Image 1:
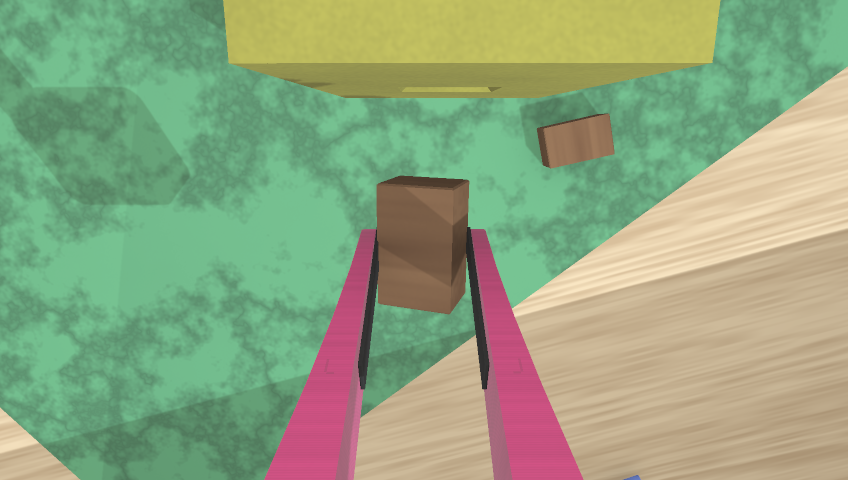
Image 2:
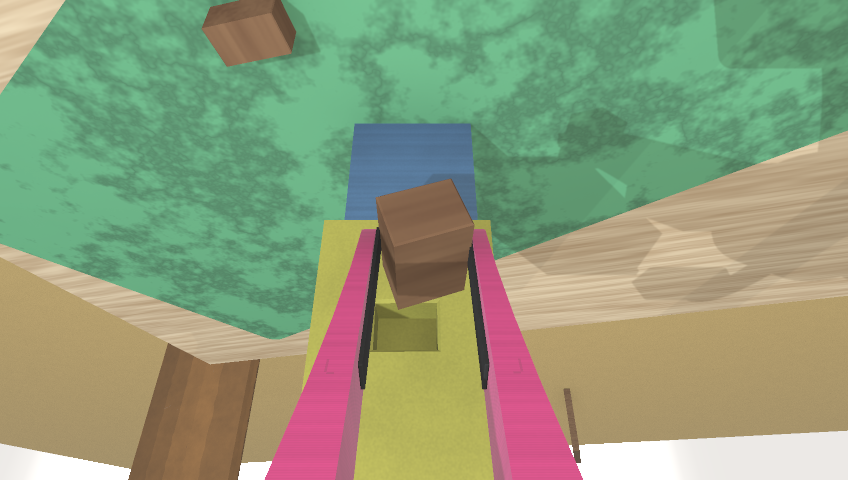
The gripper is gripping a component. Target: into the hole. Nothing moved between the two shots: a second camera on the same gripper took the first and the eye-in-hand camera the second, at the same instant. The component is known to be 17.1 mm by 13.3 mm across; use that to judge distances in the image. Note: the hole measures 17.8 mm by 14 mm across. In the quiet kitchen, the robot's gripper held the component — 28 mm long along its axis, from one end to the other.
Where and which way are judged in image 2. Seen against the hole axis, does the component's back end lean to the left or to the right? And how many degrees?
right, 1°

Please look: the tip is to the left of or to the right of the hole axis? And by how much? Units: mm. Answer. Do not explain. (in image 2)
right, 5.0 mm

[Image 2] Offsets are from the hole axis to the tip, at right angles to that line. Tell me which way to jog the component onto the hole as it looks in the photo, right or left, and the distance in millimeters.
Left, 5.0 millimeters

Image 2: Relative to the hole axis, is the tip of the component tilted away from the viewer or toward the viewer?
toward

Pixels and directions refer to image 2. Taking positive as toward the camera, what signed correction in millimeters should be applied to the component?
+4.2 mm

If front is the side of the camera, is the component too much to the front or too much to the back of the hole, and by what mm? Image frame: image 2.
Too much to the back, 4.2 mm.

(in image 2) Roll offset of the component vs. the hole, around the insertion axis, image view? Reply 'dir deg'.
ccw 19

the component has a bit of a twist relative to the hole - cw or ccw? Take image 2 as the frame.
ccw

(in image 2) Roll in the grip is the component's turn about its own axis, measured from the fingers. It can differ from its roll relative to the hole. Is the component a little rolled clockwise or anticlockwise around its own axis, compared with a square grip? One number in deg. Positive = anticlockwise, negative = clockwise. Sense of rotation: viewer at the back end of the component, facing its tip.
19

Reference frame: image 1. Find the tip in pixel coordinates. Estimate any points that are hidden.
[424, 181]

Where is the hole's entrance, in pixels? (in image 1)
[448, 89]

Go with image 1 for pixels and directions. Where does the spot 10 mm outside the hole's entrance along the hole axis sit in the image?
[447, 140]

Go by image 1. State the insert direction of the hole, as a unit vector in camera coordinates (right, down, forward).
[0.00, -0.97, -0.23]

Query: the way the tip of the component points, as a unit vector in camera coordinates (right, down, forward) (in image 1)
[0.01, -0.96, -0.27]

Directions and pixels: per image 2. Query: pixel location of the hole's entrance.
[405, 324]

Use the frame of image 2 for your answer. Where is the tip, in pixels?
[422, 278]

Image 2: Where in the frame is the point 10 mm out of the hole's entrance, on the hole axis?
[404, 309]

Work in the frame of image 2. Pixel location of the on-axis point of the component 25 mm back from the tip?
[424, 217]

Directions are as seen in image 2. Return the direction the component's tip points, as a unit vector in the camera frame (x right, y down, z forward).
[-0.01, 0.57, 0.82]

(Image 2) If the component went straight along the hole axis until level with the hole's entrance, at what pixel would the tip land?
[422, 310]

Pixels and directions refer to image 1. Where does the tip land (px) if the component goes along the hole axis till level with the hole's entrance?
[424, 91]

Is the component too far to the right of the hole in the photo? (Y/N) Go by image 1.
N

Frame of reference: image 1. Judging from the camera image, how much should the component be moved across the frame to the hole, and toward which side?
4.9 mm toward the right
